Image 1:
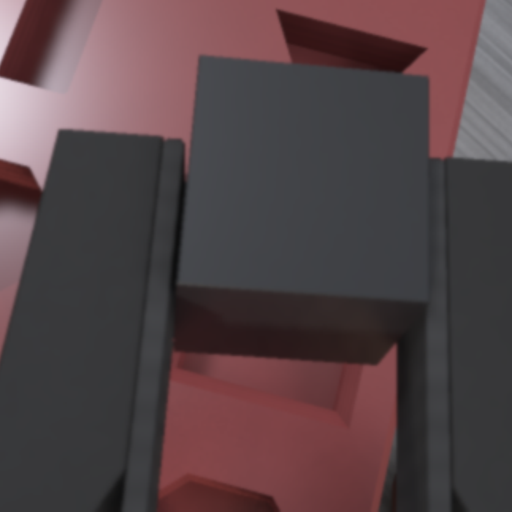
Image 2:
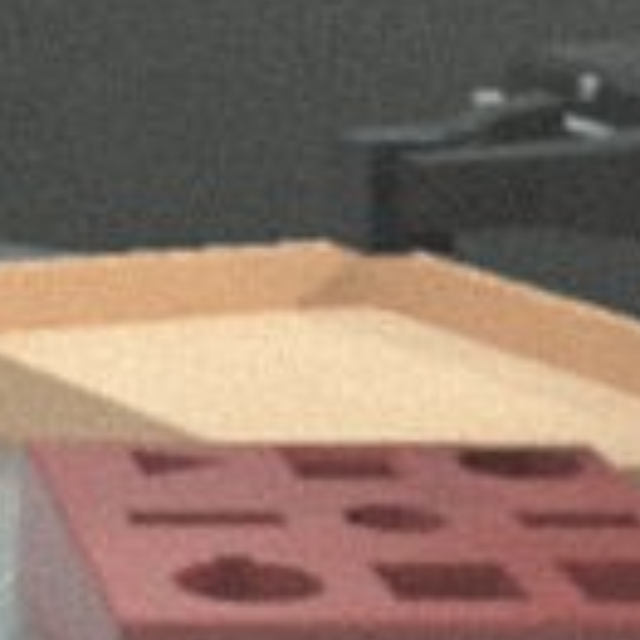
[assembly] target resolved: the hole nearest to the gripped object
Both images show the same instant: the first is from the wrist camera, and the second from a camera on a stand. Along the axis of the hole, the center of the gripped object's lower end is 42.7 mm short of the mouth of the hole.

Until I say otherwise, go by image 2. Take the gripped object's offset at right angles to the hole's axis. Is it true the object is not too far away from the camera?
No
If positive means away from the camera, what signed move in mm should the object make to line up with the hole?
-1.4 mm
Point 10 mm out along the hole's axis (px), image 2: (350, 413)
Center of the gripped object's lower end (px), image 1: (281, 259)
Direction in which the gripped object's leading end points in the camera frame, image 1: [-0.12, 0.43, 0.89]
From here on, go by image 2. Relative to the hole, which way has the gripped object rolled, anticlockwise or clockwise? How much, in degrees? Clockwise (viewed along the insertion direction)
Anticlockwise, 12°
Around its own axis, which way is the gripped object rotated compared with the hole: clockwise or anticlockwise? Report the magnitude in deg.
Anticlockwise, 12°
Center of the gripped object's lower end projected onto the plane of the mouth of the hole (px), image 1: (265, 350)
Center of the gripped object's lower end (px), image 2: (390, 248)
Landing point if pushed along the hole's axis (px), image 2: (376, 463)
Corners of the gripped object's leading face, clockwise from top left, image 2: (328, 244), (413, 240), (453, 253), (367, 257)
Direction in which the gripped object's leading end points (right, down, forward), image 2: [-0.02, 0.99, 0.16]
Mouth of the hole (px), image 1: (277, 306)
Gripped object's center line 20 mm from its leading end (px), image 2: (392, 145)
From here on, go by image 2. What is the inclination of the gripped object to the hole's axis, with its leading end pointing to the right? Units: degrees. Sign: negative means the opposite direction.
2
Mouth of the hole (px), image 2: (347, 463)
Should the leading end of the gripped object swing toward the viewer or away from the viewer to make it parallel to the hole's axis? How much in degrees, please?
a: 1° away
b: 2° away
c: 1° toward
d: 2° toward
b
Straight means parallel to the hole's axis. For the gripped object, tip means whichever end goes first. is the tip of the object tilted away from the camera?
no
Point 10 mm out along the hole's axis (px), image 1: (281, 287)
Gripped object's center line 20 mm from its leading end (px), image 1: (306, 183)
